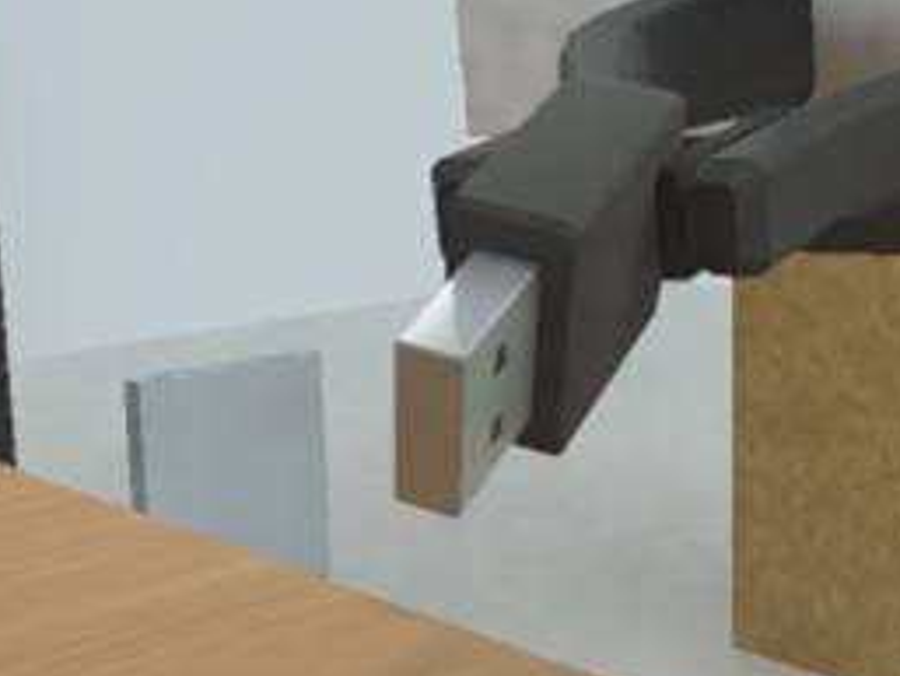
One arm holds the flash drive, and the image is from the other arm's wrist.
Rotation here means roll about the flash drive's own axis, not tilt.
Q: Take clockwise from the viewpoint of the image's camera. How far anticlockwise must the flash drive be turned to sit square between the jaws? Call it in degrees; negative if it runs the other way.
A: 15
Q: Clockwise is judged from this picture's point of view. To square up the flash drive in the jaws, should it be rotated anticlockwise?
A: Yes
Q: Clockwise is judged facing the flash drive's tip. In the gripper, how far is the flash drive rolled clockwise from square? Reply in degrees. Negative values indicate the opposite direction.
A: 15
